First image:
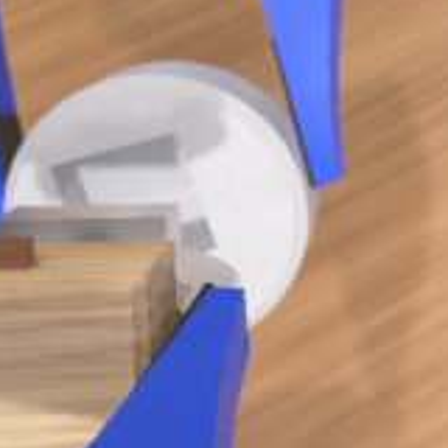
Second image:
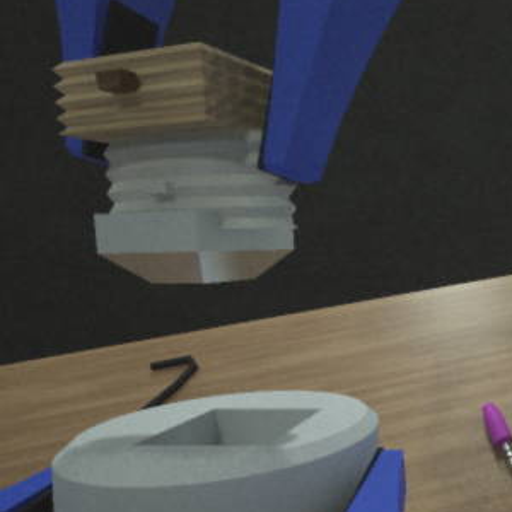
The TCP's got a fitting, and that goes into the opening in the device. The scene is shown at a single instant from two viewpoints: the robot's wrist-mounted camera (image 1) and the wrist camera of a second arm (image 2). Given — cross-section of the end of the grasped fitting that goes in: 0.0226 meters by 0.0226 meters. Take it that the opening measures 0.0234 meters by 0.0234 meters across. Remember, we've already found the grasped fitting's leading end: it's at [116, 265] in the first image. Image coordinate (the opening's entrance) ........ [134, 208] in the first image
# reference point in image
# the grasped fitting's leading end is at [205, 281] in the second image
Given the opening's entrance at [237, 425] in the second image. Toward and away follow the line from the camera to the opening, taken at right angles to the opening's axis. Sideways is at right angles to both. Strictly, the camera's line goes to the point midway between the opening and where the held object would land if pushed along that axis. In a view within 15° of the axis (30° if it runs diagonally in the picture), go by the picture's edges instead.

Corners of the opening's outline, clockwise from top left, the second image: [131, 445], [213, 409], [322, 409], [267, 445]
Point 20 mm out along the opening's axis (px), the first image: [93, 249]
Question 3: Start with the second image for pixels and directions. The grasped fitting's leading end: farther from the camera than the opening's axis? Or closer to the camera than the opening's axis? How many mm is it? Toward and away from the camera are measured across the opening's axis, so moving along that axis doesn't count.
Farther, 4.2 mm
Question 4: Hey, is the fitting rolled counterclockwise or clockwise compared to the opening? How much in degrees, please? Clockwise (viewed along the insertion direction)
Clockwise, 16°
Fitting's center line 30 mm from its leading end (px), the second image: [193, 121]
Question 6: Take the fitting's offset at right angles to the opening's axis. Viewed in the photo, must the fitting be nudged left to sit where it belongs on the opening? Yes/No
No
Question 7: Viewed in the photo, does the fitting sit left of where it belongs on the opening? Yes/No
Yes
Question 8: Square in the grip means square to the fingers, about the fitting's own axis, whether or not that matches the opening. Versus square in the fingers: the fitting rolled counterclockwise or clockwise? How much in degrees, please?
Counterclockwise, 1°
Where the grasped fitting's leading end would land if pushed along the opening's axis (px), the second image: [209, 423]
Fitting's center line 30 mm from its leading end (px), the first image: [29, 354]
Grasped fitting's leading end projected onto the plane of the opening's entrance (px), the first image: [170, 205]
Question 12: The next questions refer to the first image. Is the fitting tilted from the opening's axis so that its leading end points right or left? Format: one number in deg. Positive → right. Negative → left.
-1
